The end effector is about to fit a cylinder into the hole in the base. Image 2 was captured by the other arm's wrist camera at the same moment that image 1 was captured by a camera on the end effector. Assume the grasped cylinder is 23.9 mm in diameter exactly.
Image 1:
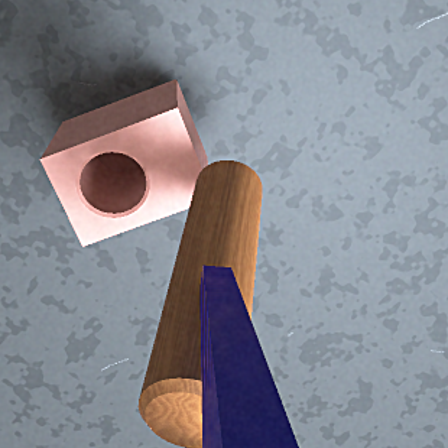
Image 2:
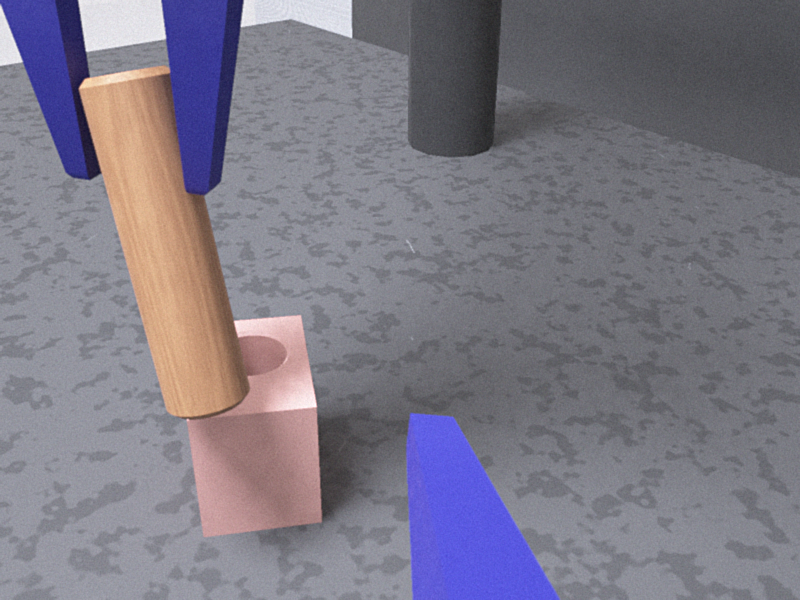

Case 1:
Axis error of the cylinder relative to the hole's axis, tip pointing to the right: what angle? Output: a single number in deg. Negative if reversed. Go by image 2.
7.0

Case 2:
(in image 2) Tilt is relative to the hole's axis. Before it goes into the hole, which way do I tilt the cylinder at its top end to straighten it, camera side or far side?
Camera side

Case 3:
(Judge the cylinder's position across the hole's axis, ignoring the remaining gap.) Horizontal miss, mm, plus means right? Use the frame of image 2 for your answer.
-13 mm

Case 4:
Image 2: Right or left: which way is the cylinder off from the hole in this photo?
It's off to the left.

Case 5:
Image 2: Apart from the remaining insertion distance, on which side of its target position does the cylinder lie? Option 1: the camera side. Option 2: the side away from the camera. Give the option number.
1
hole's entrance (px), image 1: [112, 184]
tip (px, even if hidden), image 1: [229, 185]
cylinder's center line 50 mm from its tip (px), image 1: [212, 285]
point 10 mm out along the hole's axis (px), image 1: [110, 195]
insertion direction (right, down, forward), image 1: [-0.05, -0.30, 0.95]
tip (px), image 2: [210, 403]
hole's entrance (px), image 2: [249, 352]
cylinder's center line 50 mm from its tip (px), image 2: [167, 234]
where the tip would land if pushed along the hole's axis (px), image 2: [214, 434]
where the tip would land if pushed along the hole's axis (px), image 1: [226, 173]

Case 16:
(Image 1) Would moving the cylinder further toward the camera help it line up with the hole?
No

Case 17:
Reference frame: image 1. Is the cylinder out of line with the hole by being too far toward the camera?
Yes

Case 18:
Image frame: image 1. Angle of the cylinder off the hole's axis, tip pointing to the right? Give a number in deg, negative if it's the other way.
10.6

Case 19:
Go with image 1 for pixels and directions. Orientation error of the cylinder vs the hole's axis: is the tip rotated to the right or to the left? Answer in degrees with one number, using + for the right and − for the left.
10.6

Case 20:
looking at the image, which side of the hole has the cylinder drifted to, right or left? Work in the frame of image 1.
right
